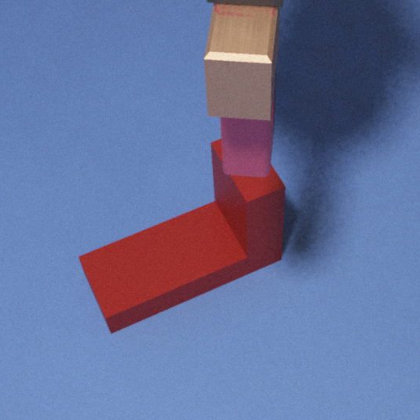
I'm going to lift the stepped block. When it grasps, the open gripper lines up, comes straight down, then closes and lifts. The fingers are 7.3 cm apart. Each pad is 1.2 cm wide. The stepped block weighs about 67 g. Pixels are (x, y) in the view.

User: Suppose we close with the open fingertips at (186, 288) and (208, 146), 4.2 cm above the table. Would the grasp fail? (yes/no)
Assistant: yes
